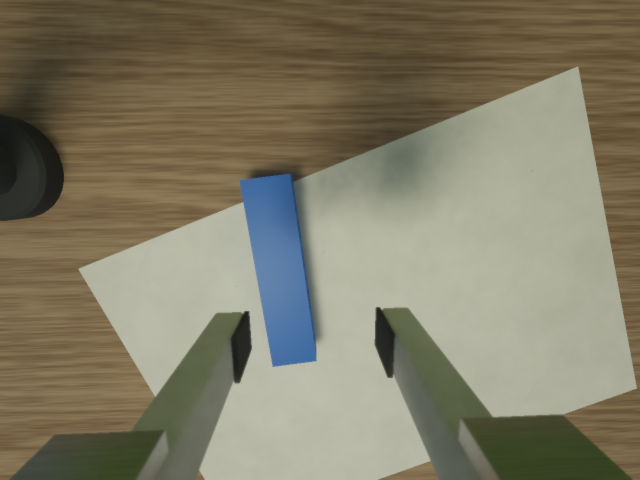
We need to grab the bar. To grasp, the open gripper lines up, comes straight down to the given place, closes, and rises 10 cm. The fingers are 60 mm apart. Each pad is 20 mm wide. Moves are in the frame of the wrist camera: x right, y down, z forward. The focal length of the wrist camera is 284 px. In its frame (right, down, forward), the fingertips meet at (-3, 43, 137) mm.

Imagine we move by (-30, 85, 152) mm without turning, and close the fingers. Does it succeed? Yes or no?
No

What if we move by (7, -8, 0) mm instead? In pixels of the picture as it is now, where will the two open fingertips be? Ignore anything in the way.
(265, 313) and (388, 309)

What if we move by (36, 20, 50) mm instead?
(324, 336) and (414, 334)

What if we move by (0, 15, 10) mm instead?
(255, 351) and (371, 348)

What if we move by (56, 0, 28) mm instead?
(359, 314) and (461, 311)

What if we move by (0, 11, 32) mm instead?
(264, 330) and (364, 327)

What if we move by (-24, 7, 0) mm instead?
(200, 344) and (325, 340)

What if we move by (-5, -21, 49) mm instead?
(261, 273) and (352, 271)
